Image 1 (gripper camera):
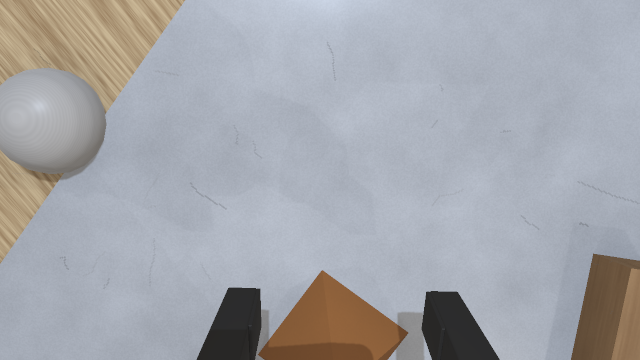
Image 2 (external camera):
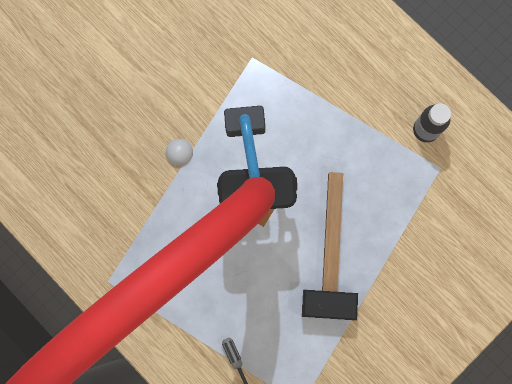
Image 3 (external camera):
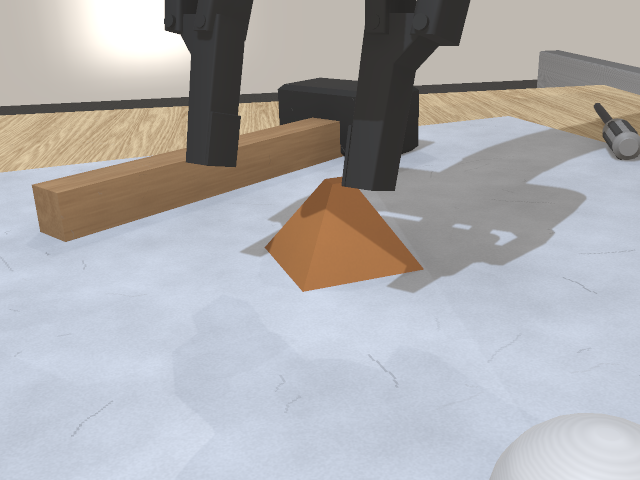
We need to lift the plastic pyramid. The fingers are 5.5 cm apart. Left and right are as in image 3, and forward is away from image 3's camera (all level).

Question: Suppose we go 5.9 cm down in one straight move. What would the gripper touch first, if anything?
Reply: The table
